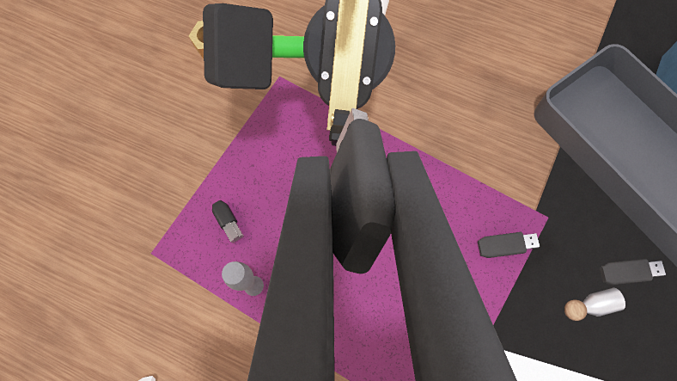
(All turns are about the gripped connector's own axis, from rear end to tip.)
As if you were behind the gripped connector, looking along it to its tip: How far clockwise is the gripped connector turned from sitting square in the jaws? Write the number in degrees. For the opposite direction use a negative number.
25

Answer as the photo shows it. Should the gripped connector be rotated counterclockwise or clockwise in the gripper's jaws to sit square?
Counterclockwise

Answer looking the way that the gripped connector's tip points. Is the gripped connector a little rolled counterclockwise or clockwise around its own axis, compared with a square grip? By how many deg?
Clockwise, 25°

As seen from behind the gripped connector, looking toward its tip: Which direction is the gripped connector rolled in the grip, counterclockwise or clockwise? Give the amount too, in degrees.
Clockwise, 25°
